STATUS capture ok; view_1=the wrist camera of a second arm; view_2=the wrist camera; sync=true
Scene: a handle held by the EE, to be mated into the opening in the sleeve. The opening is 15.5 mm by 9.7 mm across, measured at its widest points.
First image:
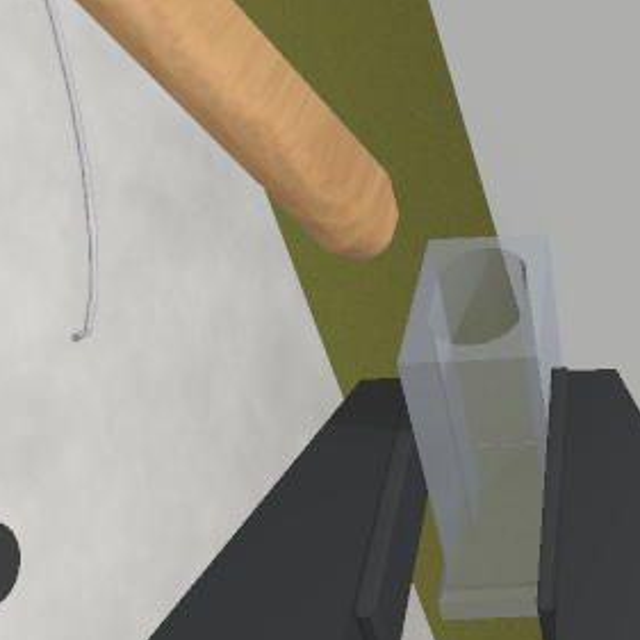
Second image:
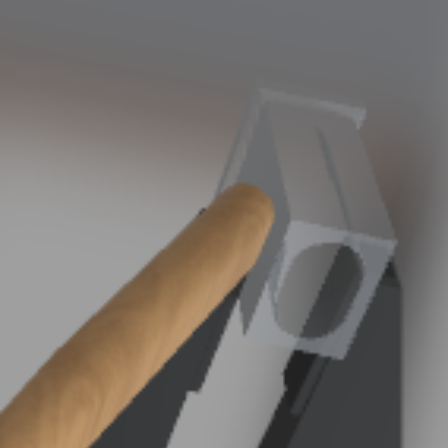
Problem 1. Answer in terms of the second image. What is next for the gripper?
Swing the handle's rear end 25 degrees right and 11 degrees farther from the camera, pivoting on its leading end. Shift the handle 6.3 mm right and 14.2 mm farther from the camera. Then push it straight in.
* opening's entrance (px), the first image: (478, 293)
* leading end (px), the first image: (380, 234)
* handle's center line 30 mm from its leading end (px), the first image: (188, 31)
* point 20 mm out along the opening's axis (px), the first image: (451, 130)
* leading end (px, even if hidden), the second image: (250, 216)
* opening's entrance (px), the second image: (318, 291)
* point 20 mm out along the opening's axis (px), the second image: (339, 384)
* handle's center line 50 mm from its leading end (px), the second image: (59, 412)
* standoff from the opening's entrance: 1.2 mm
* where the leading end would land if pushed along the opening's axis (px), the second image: (249, 211)
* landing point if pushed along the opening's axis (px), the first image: (382, 242)
